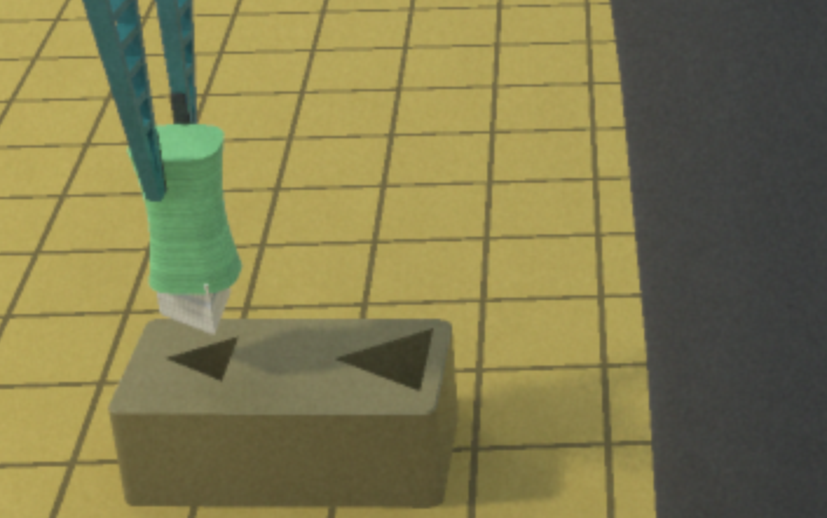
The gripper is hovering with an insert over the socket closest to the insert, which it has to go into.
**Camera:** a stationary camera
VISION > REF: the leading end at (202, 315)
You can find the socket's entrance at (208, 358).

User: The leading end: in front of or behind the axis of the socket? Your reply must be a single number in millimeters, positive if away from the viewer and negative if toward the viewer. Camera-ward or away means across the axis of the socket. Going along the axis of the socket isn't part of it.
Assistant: 0.0
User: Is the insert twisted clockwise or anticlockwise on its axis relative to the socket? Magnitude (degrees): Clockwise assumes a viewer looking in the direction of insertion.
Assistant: 0.0 deg
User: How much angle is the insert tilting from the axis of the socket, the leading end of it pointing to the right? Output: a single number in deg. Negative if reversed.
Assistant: 0.2
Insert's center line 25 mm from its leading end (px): (192, 250)
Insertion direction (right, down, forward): [0.01, 0.89, 0.46]
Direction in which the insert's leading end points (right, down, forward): [0.02, 0.89, 0.46]
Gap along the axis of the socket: 17.3 mm
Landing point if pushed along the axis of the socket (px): (208, 358)
